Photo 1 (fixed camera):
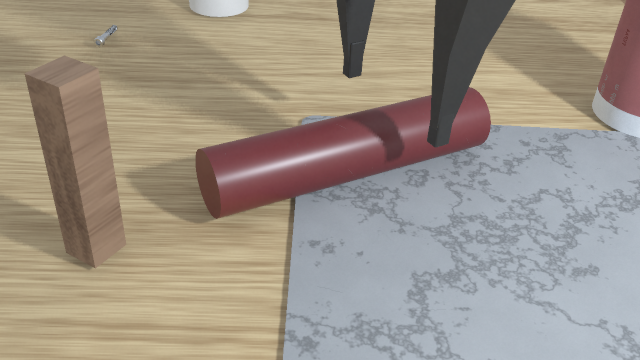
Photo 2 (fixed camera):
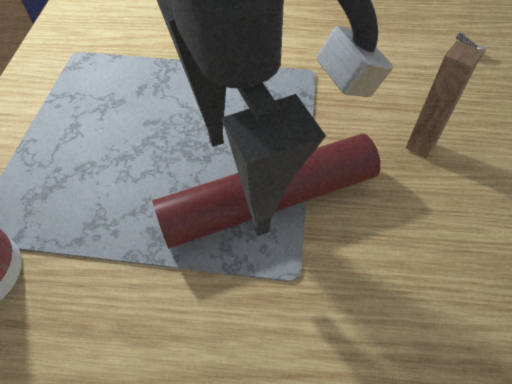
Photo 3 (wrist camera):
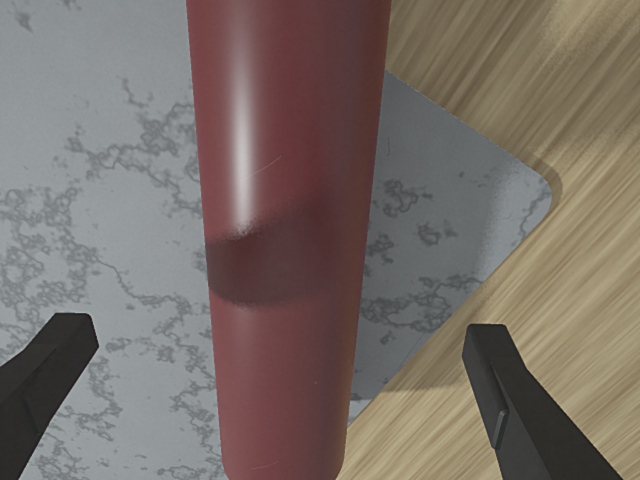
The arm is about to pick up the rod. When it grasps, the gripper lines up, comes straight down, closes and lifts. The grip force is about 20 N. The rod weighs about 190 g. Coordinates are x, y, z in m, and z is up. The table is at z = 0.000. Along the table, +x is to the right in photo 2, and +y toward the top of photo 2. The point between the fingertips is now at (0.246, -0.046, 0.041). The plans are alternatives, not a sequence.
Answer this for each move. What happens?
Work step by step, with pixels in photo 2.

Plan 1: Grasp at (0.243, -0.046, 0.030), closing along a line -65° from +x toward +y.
Open fingertips: (214, 154) and (255, 231)
Their height above the table: 0.030 m
Way in: clear.
The fingers overlap it by 0.009 m from their tips.
They meet a corner or a slope.
That's too steep for friction to hold.
Answer: It slips out of the fingers as they lift.

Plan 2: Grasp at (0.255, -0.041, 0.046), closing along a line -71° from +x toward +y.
Open fingertips: (232, 135) and (267, 216)
Their height above the table: 0.046 m
Way in: clear.
Between the pads: nothing. They close 0.007 m short of it.
Answer: The fingers miss it, and close on air.
